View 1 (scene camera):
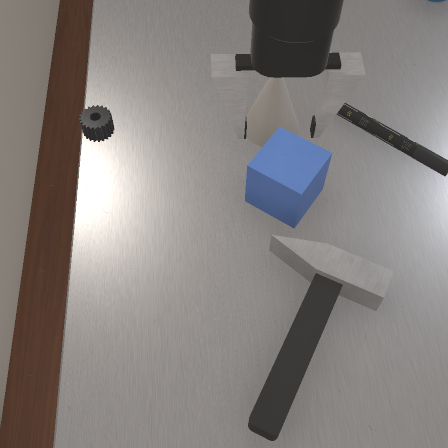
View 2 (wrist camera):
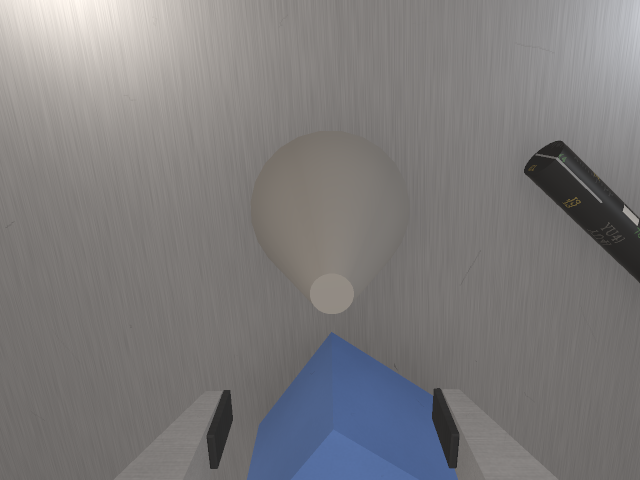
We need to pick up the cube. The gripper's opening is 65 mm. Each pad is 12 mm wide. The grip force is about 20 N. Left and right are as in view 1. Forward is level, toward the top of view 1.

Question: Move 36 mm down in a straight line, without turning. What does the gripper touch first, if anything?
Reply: Nothing
